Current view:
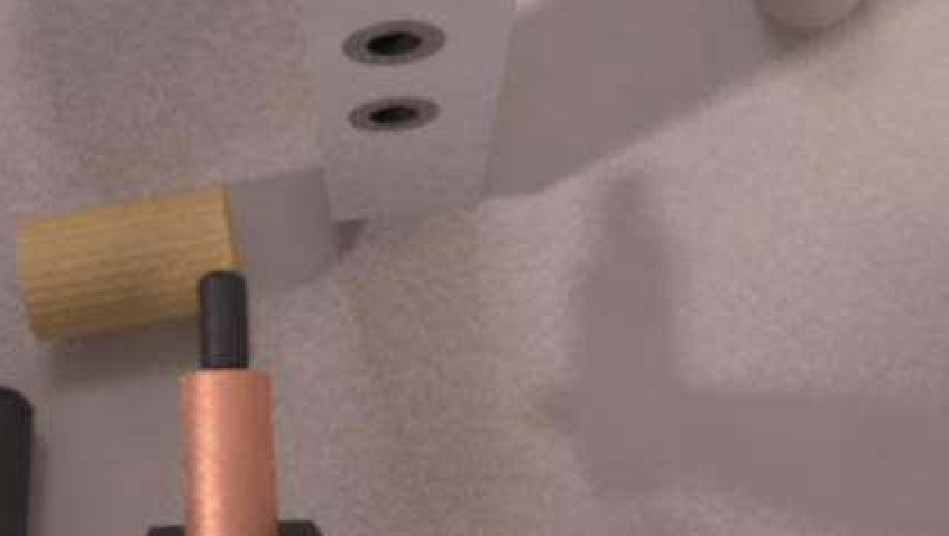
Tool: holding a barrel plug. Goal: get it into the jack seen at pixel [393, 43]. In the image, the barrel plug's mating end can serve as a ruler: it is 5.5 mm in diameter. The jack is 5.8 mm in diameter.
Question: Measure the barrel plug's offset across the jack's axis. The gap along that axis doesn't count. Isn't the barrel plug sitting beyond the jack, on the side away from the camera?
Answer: Yes

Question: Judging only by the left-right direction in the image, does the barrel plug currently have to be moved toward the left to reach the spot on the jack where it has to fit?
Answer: No

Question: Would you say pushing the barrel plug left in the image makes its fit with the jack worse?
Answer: Yes

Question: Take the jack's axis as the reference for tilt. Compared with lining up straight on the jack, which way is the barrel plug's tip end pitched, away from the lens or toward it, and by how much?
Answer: Toward the lens, 6°

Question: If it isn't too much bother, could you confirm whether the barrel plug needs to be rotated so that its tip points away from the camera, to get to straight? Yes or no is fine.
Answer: Yes
